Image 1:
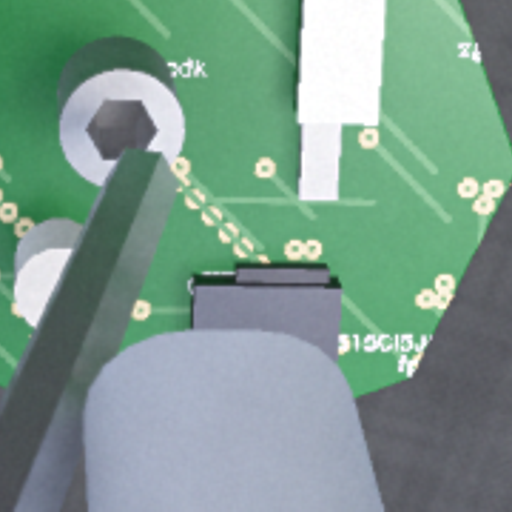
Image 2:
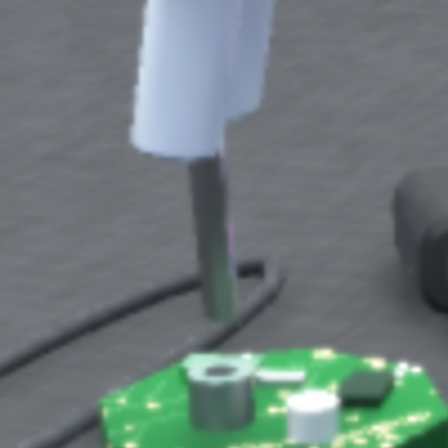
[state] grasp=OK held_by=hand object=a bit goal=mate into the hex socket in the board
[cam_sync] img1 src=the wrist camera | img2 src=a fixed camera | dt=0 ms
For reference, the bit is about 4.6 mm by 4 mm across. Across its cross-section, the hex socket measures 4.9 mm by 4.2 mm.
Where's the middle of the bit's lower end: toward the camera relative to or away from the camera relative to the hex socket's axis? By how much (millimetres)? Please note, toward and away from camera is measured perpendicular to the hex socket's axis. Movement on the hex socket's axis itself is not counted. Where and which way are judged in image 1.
away, 0.4 mm
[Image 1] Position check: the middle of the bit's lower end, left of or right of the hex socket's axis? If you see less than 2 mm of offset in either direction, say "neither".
neither
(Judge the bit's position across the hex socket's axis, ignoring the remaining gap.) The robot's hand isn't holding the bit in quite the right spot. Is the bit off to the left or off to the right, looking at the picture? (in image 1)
It's off to the right.
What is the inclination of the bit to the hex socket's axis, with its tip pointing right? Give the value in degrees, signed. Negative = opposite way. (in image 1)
14
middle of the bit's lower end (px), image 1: (144, 178)
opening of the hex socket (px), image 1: (121, 130)
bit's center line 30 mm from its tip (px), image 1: (22, 467)
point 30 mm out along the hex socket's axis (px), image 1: (159, 380)
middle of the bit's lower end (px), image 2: (222, 314)
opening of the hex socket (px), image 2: (220, 371)
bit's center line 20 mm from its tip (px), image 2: (208, 169)
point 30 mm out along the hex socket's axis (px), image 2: (211, 129)
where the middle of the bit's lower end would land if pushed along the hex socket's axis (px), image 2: (223, 368)
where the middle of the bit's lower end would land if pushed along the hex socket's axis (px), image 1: (136, 133)
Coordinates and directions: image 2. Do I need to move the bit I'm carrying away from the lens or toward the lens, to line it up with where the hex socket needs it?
I need to move it toward the lens.
